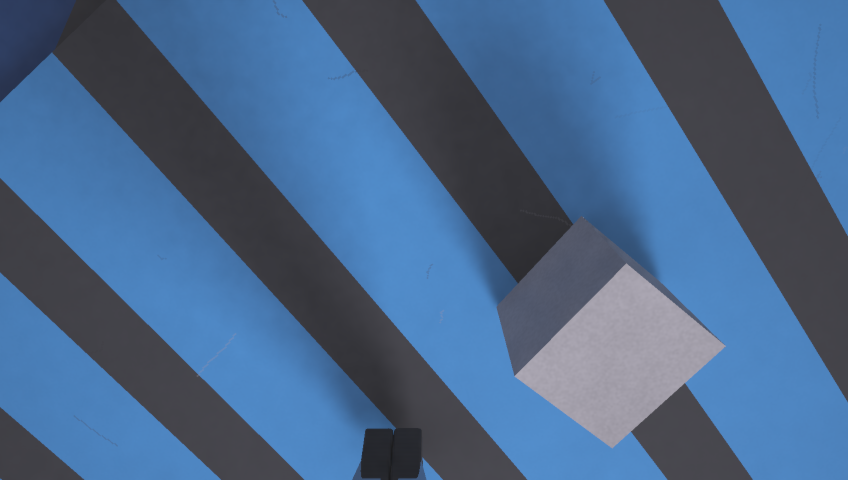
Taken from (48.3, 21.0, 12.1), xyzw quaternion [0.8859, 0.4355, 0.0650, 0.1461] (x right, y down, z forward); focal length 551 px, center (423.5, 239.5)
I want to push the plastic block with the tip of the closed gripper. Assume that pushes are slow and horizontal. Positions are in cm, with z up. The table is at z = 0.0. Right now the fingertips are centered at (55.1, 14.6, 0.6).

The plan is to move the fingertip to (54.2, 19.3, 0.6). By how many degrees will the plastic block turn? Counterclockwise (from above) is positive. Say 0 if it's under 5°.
-11
